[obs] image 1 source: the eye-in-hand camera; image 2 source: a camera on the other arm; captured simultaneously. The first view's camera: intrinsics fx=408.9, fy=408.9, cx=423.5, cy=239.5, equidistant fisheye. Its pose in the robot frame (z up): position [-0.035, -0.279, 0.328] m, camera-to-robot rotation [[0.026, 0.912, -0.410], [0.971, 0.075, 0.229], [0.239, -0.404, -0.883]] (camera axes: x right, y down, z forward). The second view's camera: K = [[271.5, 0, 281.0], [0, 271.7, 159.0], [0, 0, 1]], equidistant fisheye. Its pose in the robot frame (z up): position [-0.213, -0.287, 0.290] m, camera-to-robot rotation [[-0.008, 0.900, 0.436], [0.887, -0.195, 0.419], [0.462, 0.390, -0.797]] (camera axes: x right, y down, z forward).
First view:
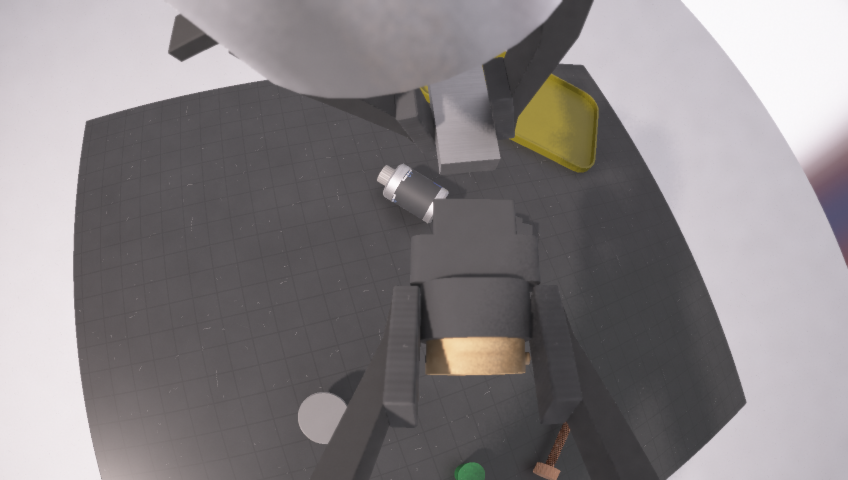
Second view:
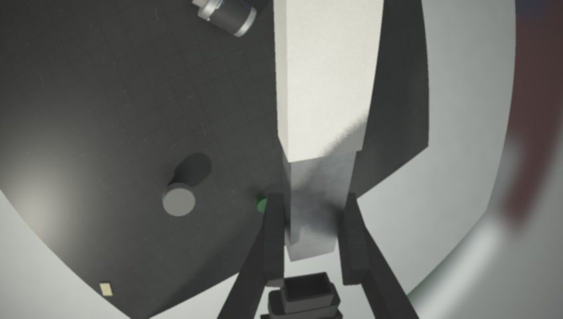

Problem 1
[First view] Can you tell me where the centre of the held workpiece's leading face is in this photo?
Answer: [472, 208]

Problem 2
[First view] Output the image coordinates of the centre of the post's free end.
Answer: [469, 167]

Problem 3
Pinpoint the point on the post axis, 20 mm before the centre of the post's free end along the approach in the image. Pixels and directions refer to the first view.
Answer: [477, 219]

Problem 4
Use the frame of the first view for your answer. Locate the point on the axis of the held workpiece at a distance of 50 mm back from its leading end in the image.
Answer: [475, 366]

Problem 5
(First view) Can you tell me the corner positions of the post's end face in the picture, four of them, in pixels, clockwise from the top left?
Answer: [441, 164], [500, 158], [495, 170], [439, 175]

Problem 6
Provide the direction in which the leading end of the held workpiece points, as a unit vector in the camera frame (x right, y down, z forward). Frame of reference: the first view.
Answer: [0.01, -0.94, 0.34]

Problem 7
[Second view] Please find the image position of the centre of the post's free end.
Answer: [309, 247]

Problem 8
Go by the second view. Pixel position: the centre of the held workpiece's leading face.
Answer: [307, 286]

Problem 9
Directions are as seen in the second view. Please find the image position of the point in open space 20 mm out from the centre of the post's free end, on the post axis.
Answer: [306, 266]

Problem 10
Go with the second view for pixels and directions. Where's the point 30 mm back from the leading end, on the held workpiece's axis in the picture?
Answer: [301, 313]

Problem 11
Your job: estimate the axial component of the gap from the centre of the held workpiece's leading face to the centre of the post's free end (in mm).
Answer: 19.0 mm

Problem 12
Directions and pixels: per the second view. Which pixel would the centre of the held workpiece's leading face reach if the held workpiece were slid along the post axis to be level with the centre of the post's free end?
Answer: [310, 270]

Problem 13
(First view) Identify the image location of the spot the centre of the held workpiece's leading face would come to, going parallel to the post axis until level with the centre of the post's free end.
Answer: [464, 155]

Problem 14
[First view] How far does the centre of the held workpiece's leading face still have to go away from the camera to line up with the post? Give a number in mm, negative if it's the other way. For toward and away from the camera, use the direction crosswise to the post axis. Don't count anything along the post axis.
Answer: 12.6

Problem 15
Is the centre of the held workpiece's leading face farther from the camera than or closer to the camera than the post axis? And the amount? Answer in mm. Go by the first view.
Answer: closer, 12.6 mm

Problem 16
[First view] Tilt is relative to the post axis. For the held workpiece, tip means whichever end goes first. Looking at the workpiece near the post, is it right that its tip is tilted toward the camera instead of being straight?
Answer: No

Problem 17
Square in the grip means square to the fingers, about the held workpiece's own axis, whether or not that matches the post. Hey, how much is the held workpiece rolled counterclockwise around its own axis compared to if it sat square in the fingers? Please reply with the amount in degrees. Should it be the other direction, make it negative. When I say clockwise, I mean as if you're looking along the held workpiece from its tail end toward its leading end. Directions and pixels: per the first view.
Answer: 0

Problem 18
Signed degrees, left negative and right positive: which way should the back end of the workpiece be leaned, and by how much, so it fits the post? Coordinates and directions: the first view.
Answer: +6°

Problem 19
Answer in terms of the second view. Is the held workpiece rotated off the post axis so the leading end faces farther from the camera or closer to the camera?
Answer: farther

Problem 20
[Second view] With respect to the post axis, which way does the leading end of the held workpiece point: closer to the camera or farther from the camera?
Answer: farther
